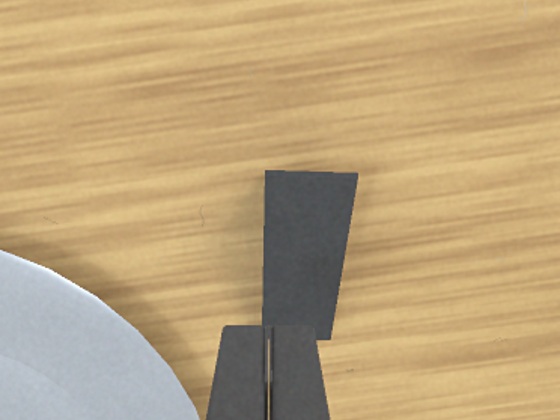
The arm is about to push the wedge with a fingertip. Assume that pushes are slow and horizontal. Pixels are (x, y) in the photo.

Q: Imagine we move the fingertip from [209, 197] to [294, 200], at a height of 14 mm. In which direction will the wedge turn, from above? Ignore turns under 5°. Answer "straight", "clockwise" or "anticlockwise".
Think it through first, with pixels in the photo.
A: In the photo, it goes mostly right.
The center of mass is at [302, 240].
The push's line passes above the center of mass.
Pushing right, above the center of mass, turns it clockwise.
Answer: clockwise
